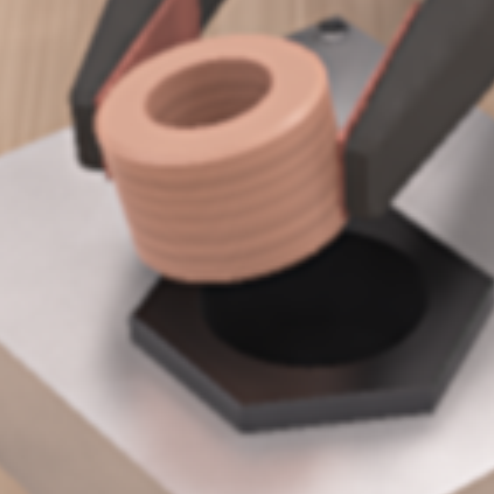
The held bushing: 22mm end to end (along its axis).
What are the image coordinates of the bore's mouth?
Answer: (314, 295)
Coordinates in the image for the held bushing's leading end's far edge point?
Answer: (241, 154)
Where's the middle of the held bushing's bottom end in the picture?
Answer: (243, 213)
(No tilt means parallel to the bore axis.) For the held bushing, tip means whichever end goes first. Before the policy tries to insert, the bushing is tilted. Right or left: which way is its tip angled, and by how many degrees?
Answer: Right, 10 degrees
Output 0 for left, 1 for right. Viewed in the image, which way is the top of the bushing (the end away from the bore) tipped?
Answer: 0
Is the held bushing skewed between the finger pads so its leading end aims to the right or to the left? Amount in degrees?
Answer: Right, 11°
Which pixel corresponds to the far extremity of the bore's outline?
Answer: (309, 227)
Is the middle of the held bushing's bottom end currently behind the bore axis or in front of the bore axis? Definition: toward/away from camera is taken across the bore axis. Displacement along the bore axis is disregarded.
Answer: Behind
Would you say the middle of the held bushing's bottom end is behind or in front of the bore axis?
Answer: Behind
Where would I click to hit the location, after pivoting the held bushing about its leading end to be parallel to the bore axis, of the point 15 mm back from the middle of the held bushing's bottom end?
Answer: (237, 133)
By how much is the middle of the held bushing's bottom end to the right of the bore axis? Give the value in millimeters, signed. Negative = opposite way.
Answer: -10.4
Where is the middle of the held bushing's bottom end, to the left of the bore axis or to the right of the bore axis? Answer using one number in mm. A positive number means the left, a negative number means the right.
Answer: 10.4
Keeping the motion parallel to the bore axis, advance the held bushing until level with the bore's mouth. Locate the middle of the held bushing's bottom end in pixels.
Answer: (246, 257)
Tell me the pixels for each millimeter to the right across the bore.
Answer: 6.3
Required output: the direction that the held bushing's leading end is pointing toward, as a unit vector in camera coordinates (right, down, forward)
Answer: [0.17, 0.72, 0.68]
